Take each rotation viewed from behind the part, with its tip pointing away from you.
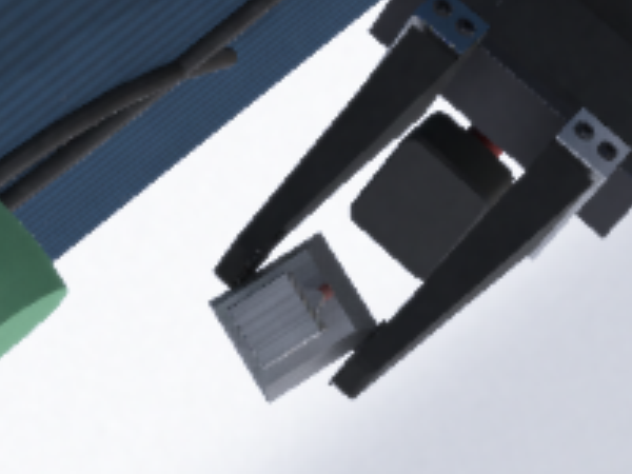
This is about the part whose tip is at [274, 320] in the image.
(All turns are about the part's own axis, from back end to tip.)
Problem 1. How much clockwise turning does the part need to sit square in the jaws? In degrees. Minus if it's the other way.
+16.0

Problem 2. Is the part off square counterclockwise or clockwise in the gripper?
counterclockwise

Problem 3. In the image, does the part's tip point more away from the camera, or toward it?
toward
